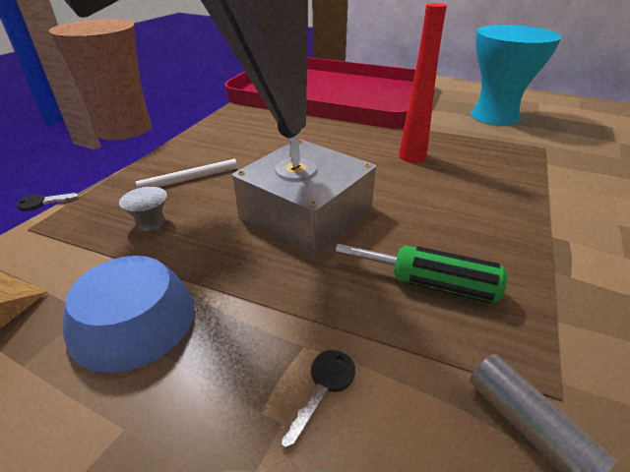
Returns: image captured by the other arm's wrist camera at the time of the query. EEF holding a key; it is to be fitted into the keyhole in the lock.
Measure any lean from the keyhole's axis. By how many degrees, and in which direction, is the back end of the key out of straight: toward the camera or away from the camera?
6°, toward the camera

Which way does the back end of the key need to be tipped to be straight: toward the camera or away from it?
The back end needs to be tipped away from the camera.

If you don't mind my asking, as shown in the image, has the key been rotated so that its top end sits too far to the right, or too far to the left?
Its top end sits 3° too far to the left.

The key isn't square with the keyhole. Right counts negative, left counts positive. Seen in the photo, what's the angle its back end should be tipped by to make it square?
-3°

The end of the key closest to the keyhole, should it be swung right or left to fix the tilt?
It should be swung left.
